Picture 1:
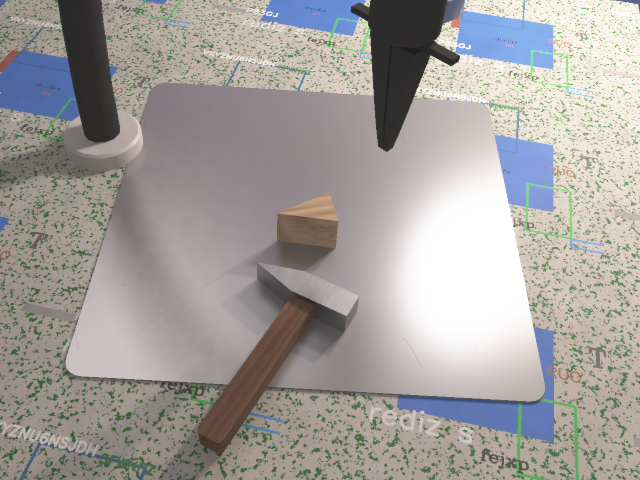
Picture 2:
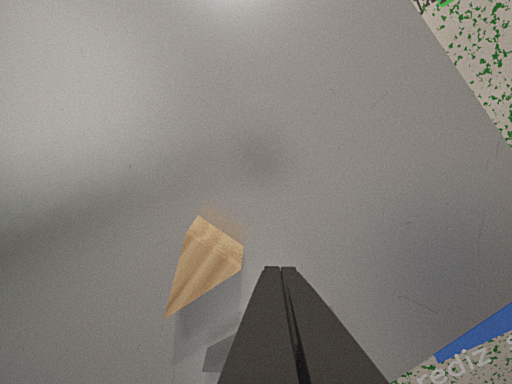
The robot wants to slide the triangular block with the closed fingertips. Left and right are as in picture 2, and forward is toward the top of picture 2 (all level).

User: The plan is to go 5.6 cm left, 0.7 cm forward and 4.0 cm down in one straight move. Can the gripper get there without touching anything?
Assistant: Yes
